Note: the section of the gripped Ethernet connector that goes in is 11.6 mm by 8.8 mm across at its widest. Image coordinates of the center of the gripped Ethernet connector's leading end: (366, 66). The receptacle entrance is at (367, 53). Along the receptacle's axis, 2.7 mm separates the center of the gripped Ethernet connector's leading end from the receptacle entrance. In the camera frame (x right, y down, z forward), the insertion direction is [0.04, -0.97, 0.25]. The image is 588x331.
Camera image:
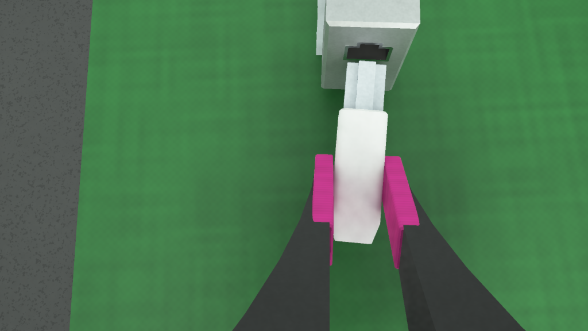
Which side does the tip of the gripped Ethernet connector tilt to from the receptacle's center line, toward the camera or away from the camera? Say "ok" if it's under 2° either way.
toward
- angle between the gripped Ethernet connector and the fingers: 57°
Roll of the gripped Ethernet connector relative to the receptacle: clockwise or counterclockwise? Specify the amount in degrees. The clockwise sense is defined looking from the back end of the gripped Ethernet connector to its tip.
counterclockwise, 2°
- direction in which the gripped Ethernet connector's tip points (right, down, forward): [0.09, -0.99, 0.11]
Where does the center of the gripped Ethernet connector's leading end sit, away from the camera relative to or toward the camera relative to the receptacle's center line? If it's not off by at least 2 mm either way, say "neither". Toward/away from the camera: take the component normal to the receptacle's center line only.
away
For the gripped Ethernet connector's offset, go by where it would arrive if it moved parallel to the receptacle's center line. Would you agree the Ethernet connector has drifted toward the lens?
No
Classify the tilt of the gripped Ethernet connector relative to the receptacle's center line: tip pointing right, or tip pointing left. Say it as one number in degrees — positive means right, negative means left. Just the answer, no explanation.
+4
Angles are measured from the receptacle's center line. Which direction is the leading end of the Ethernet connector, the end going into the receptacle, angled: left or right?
right
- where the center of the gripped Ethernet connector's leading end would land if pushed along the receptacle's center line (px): (366, 58)
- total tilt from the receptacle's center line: 9°
